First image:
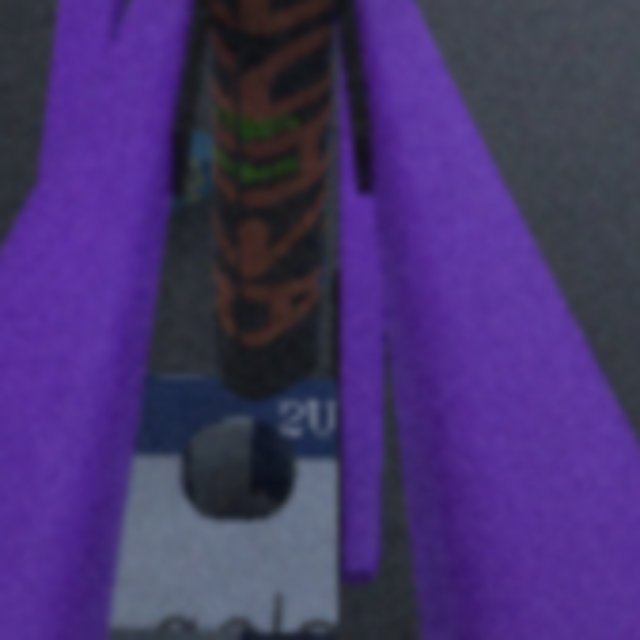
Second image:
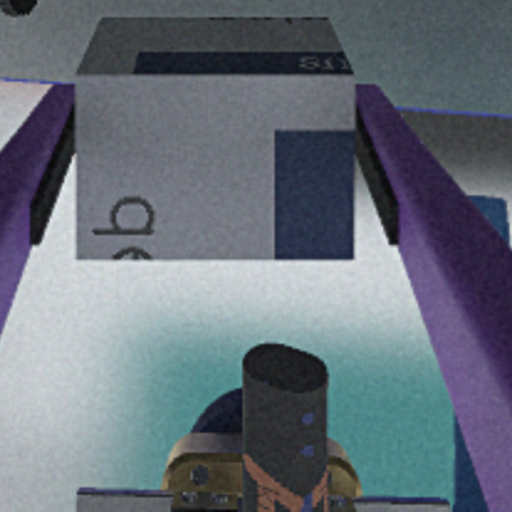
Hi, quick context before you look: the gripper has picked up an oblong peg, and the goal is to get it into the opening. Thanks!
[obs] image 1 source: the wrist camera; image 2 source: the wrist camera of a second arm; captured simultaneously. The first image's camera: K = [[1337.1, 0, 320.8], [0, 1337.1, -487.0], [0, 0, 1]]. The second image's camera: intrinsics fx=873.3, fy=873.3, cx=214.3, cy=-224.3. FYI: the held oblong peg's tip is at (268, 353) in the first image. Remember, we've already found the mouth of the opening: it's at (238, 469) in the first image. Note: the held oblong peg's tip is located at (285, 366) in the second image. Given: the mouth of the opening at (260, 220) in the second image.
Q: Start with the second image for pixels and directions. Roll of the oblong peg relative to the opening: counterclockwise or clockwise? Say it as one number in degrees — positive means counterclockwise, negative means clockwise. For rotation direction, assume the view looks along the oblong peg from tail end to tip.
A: 28

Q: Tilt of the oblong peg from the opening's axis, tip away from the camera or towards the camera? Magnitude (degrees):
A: 1° away

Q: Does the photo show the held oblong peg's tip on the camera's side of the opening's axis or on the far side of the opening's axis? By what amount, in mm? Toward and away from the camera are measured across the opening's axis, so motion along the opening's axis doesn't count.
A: 3 mm to the camera's side
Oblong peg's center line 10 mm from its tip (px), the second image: (284, 433)
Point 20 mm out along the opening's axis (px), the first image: (239, 383)

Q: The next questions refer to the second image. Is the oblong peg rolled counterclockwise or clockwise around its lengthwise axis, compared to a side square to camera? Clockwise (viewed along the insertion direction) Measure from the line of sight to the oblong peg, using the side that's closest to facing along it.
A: Counterclockwise

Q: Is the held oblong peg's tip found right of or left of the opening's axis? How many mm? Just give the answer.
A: 4 mm right

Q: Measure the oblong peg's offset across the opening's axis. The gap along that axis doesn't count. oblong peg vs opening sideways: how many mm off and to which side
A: 4 mm, right
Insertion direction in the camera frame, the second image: [0.00, -1.00, -0.01]
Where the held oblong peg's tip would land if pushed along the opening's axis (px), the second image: (285, 231)
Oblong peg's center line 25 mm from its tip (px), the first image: (270, 227)
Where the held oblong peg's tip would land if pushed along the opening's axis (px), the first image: (266, 441)
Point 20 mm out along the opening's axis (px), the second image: (260, 350)
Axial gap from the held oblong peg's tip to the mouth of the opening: 20 mm

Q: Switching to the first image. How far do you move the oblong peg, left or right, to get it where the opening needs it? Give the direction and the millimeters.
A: 4 mm left

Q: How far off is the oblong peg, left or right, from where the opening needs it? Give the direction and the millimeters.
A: 4 mm right
